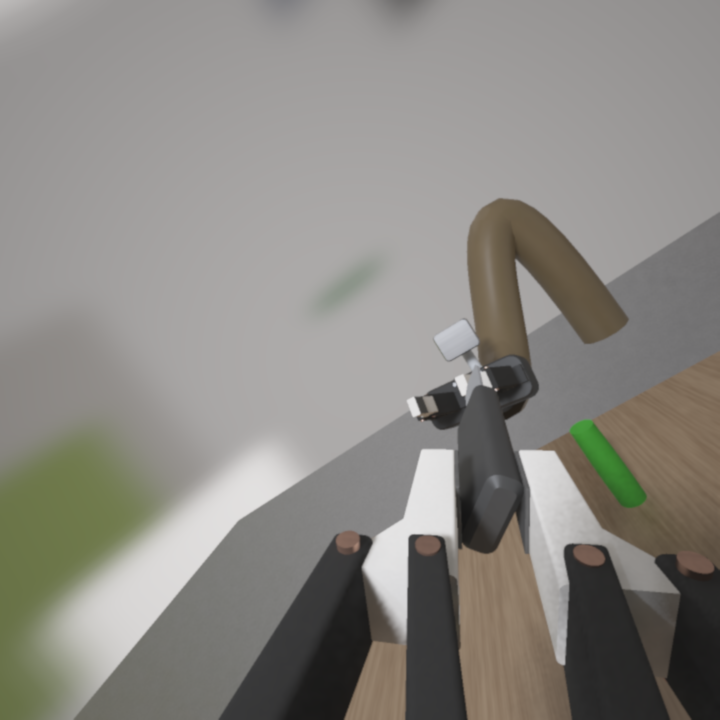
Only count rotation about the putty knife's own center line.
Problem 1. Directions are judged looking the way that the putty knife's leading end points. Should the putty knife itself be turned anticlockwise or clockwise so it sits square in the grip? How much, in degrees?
anticlockwise, 21°

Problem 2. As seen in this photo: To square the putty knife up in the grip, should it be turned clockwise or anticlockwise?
anticlockwise

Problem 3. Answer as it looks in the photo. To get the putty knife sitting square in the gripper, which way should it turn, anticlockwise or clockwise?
anticlockwise

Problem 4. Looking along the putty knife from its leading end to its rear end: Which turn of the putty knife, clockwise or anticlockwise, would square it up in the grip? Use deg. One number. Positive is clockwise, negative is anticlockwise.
21
